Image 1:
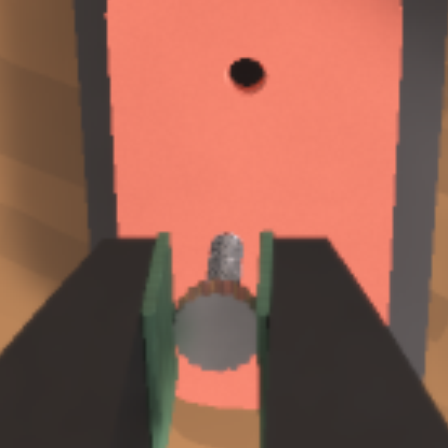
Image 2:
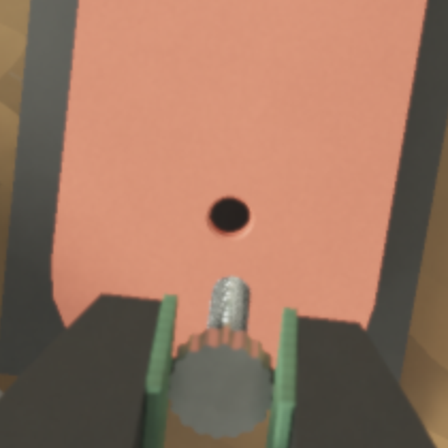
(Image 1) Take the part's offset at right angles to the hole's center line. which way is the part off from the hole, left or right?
right
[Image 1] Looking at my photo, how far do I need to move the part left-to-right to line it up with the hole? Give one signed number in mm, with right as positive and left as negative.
-1.2 mm
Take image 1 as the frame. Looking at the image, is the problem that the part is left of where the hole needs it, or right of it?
It's right of it.
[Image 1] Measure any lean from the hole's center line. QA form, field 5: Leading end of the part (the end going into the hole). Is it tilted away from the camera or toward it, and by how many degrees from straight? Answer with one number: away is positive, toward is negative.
5°
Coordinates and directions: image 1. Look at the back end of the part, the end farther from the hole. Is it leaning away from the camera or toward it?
Toward it
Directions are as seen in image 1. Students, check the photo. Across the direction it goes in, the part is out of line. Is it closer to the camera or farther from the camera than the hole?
Farther
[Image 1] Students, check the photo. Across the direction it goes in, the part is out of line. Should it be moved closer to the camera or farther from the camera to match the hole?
Closer
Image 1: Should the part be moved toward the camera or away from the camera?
toward the camera
